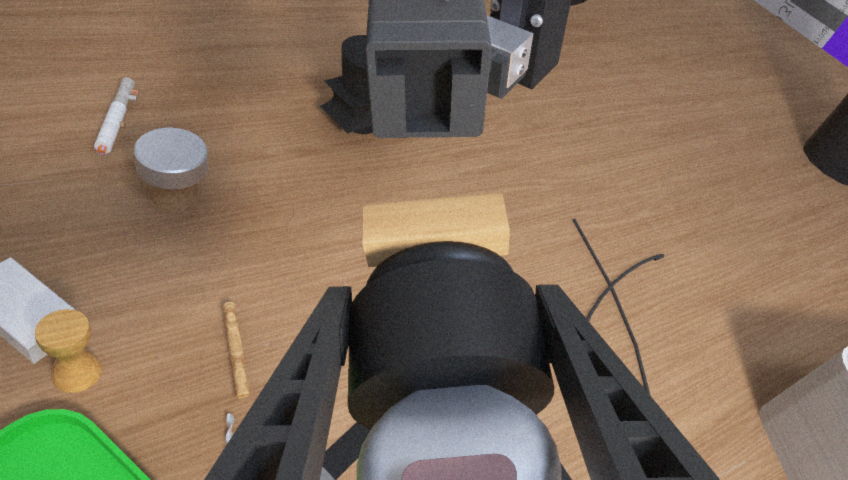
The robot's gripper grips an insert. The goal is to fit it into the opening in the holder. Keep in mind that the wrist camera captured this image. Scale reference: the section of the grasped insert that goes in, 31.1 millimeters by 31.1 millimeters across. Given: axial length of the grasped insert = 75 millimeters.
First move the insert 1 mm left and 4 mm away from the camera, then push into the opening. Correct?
No. Swing the insert's rear end 2° left, pivoting on its leading end. Roll it 4° clockwise, as seen from its rear end. Then make that move, and slide it straight in.

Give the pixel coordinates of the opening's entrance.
(428, 93)

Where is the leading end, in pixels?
(436, 238)

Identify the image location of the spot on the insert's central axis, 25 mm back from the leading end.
(444, 328)

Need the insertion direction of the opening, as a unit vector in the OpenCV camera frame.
[-0.03, -0.78, 0.62]

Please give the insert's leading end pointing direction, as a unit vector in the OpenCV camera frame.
[-0.07, -0.78, 0.62]

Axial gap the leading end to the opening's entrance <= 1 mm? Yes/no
No

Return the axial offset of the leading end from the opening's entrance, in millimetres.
61 mm

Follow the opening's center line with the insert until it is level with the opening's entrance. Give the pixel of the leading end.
(429, 84)

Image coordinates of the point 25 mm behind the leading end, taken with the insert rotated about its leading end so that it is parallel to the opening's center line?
(439, 329)

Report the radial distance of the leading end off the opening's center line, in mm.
4 mm
